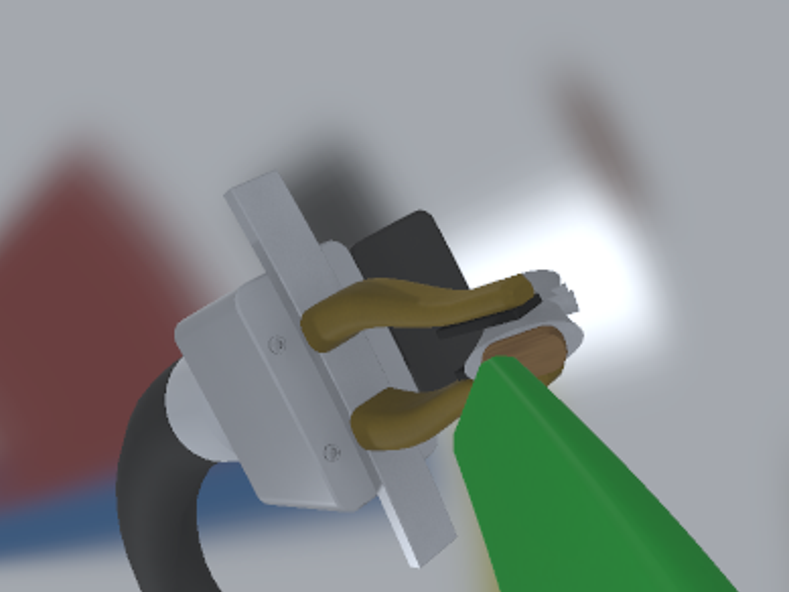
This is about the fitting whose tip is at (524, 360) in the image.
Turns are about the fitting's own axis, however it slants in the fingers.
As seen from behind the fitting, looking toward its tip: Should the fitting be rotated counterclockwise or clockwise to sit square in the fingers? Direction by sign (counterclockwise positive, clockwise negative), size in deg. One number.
-4.2

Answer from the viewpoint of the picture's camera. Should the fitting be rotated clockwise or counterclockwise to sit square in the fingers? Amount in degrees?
Counterclockwise, 4.2°

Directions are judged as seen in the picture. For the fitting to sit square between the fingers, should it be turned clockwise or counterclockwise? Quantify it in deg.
Counterclockwise, 4.2°
